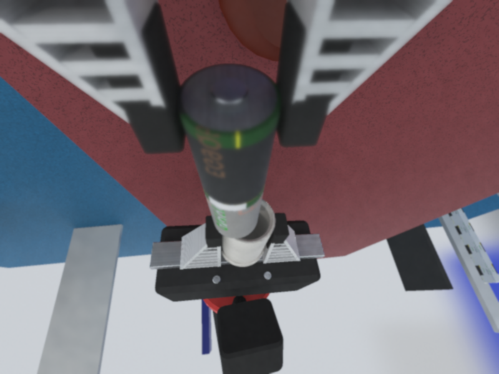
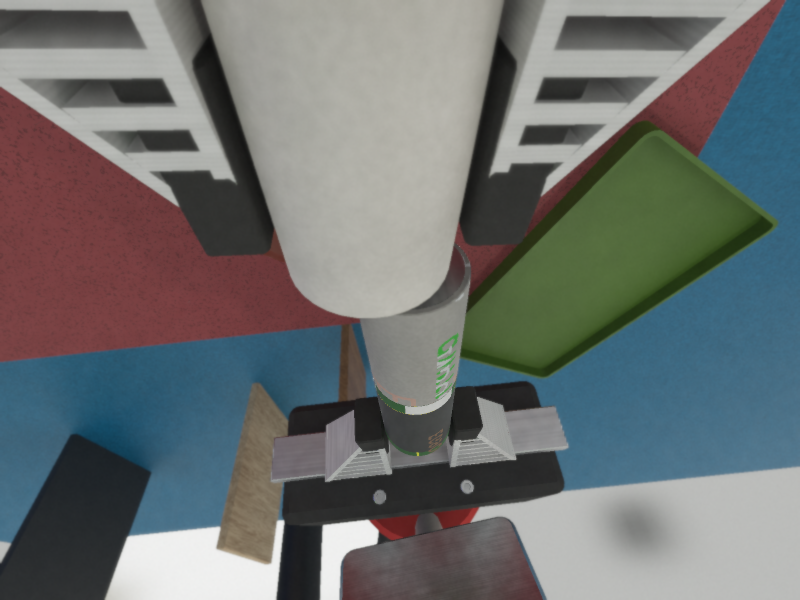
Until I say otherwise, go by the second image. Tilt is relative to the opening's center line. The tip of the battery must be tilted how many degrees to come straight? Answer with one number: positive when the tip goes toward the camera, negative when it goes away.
+3°
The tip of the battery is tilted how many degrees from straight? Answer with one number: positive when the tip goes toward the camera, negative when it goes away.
-3°
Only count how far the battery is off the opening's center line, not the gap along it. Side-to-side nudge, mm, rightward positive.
-6.9 mm
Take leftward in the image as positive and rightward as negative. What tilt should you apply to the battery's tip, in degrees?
-5°
